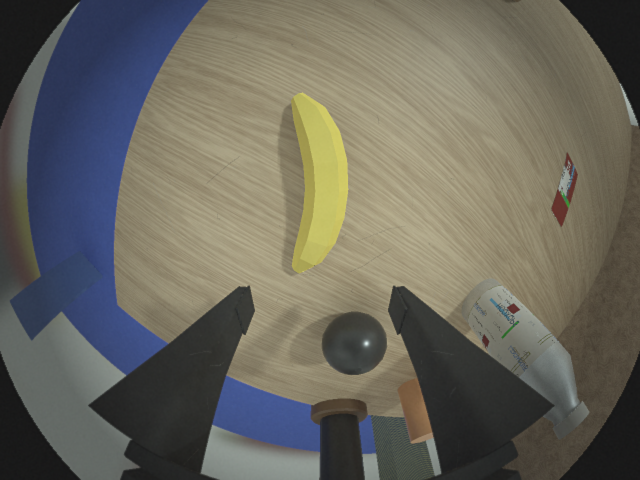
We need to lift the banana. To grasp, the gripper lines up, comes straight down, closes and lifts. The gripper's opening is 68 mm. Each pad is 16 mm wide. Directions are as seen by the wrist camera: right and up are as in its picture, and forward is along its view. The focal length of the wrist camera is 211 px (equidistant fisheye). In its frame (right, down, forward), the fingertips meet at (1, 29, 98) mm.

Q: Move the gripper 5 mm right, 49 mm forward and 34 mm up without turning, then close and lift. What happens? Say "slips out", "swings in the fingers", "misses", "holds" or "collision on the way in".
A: holds

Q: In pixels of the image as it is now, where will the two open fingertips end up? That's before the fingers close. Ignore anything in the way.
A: (280, 233) and (376, 233)

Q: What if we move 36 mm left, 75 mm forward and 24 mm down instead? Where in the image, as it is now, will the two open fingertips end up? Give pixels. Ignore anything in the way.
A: (242, 299) and (318, 302)

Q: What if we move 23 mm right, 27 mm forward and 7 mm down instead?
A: (303, 298) and (409, 295)
